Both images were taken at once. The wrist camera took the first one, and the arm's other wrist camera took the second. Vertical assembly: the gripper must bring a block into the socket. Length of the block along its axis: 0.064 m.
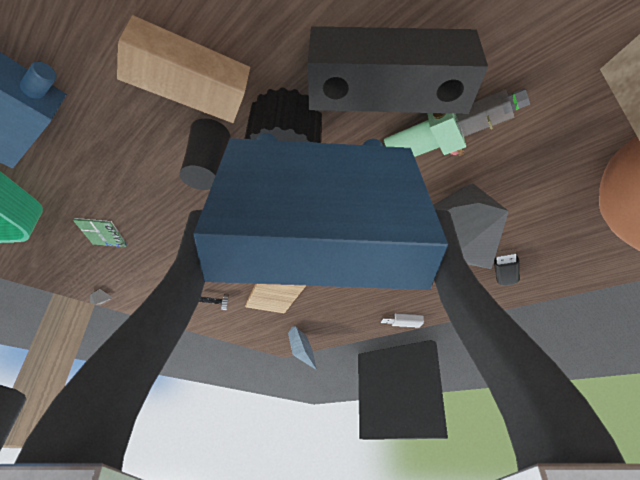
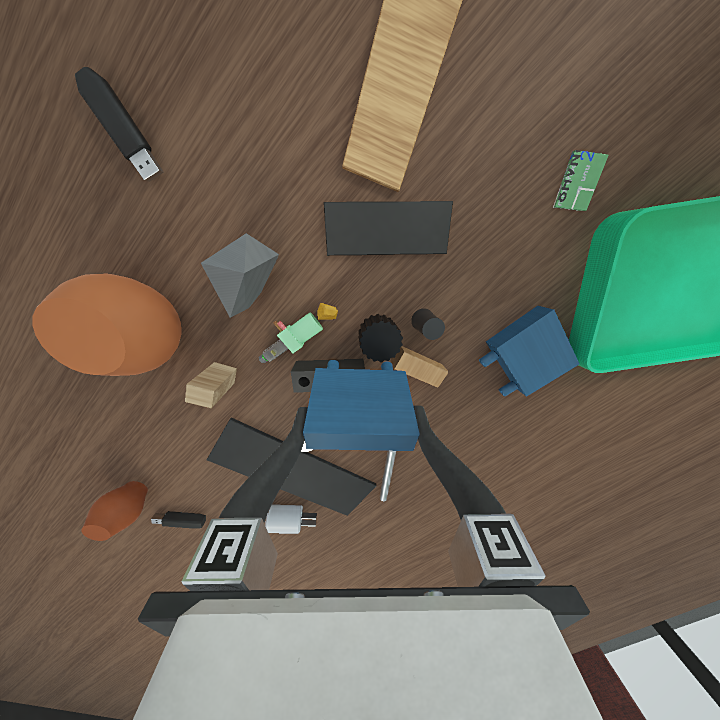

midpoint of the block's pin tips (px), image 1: [319, 145]
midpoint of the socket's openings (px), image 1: [392, 89]
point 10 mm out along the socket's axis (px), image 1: [394, 109]
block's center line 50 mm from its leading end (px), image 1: [320, 229]
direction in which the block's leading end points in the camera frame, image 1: [0.00, -0.66, 0.75]
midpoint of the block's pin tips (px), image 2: [360, 364]
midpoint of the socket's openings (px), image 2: [328, 381]
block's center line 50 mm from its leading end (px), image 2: [360, 420]
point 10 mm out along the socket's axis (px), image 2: [327, 387]
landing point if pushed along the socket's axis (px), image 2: [359, 359]
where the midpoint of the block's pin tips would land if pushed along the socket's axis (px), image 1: [320, 128]

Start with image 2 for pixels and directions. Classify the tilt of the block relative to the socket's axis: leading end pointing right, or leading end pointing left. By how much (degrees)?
right, 1°

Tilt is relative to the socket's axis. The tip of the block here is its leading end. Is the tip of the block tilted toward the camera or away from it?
toward

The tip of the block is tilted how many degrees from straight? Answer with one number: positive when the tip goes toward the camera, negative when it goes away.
+17°

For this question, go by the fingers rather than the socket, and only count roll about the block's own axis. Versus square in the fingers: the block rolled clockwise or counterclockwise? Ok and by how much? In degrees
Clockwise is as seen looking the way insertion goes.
clockwise, 3°

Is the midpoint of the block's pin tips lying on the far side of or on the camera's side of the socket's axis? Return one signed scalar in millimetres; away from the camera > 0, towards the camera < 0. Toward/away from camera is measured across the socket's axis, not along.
-20.0

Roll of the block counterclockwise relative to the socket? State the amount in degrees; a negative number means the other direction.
-3

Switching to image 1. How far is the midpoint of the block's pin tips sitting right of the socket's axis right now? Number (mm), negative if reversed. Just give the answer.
-26.8

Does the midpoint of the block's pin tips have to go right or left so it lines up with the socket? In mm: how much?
right, 26.8 mm
